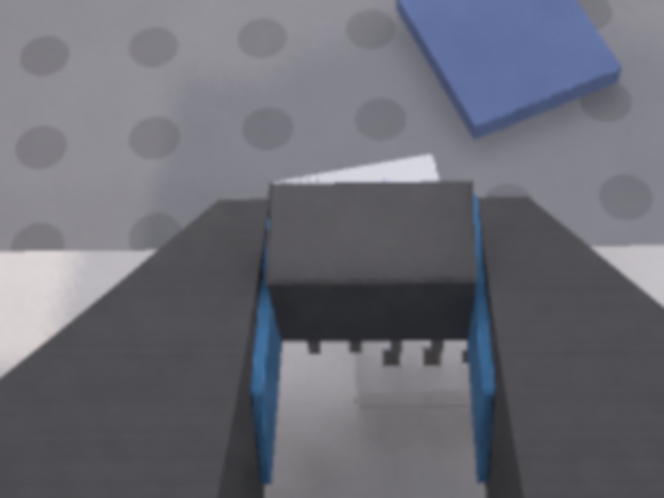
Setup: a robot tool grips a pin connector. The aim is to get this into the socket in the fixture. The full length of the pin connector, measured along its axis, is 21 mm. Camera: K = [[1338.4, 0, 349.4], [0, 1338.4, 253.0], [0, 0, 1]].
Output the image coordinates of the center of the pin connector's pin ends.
(375, 328)
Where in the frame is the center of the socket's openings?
(450, 338)
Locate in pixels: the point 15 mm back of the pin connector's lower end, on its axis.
(372, 263)
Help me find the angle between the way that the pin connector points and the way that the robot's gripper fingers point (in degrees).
63
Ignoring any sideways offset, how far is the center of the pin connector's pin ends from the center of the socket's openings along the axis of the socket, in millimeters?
4.4 mm
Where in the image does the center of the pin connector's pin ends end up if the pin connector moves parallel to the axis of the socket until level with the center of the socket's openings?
(376, 349)
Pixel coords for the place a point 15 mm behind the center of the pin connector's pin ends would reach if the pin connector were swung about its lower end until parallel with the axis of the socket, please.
(373, 245)
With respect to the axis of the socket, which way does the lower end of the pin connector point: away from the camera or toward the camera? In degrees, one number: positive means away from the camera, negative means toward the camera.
6
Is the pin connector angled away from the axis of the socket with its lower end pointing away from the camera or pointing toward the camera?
Away
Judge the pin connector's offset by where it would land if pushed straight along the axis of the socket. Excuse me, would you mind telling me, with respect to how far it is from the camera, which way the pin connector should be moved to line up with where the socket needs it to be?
Farther from the camera
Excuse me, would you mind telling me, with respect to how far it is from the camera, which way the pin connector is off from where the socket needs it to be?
Too near the camera
